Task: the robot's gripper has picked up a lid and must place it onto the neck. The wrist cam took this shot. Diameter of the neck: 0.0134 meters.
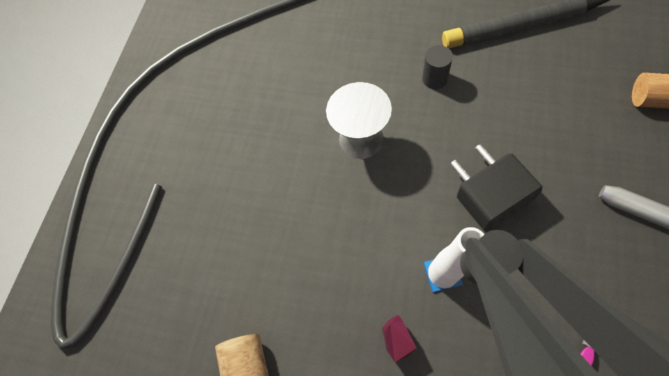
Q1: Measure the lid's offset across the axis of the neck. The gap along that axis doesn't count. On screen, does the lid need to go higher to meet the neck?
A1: Yes

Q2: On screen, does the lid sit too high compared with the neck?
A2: No

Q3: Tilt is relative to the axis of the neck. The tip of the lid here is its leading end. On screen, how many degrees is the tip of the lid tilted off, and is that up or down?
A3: 2.3°, up
